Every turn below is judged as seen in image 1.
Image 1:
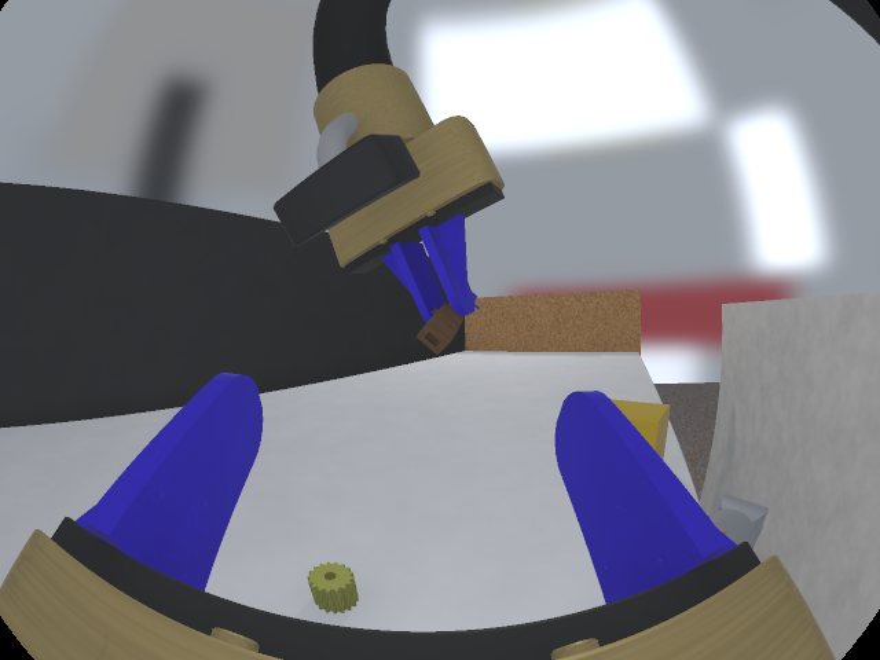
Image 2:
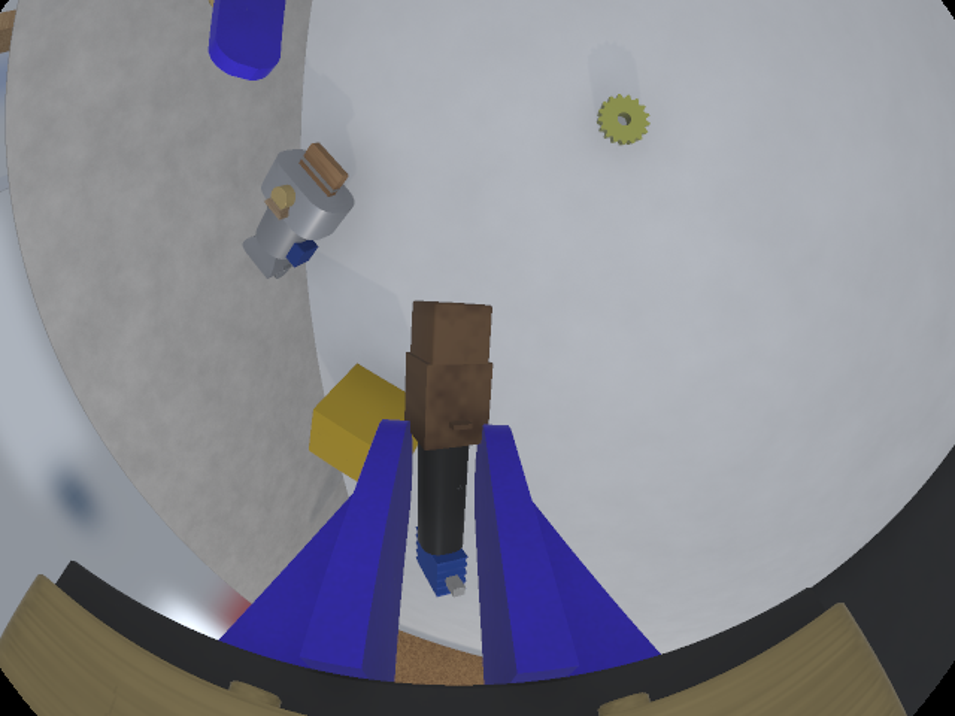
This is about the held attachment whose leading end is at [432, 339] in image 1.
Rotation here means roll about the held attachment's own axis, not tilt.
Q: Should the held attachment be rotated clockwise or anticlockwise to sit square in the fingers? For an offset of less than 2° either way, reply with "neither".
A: clockwise
